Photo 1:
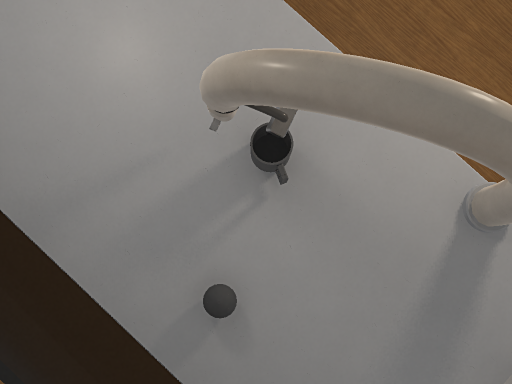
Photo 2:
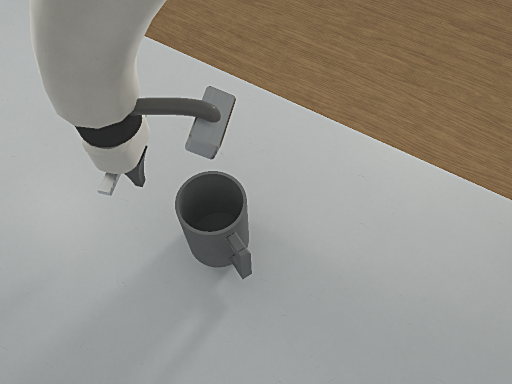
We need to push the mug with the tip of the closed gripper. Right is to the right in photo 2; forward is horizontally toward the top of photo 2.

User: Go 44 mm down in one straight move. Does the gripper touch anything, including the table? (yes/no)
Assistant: no
